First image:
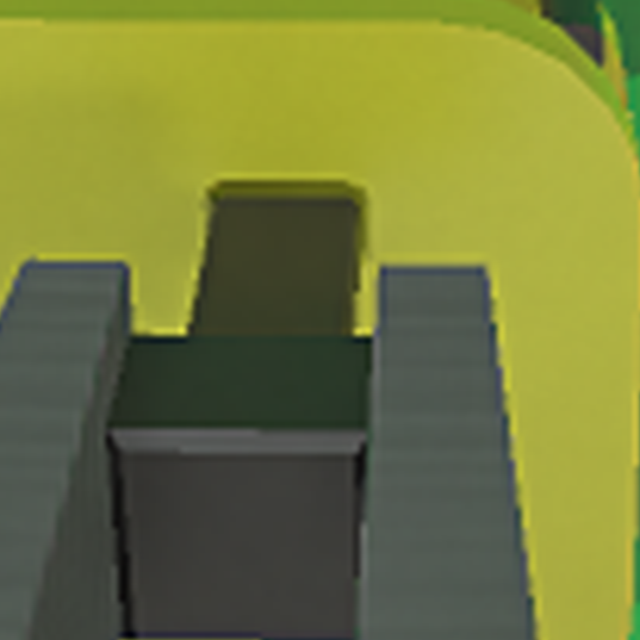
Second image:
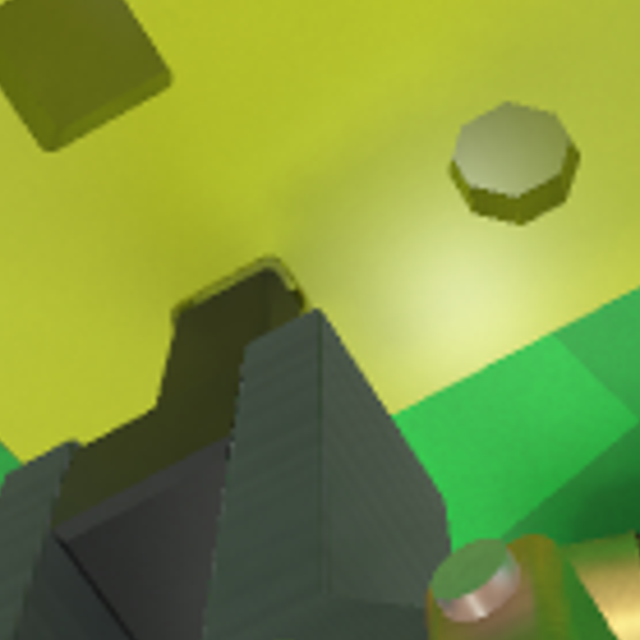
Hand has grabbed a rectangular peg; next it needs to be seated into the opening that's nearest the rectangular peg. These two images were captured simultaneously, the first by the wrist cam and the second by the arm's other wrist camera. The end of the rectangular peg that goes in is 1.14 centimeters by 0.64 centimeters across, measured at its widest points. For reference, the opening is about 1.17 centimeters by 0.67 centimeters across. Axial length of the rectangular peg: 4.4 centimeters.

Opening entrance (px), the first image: (287,226)
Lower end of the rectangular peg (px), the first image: (287,233)
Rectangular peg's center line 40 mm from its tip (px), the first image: (246,518)
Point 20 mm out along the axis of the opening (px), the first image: (268,352)
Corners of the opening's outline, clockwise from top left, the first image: (210,187), (361,188), (363,265), (213,264)
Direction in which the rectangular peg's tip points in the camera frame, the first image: [0.00, -0.31, 0.95]
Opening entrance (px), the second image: (240,312)
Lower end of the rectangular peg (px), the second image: (238,317)
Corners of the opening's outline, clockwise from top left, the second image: (170,312), (273,256), (309,311), (206,366)
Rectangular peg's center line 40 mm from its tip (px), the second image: (200,545)
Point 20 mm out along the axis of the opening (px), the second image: (223,411)
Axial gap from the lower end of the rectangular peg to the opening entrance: 0.1 cm
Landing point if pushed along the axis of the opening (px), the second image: (239,312)
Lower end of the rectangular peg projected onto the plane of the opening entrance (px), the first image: (288,226)
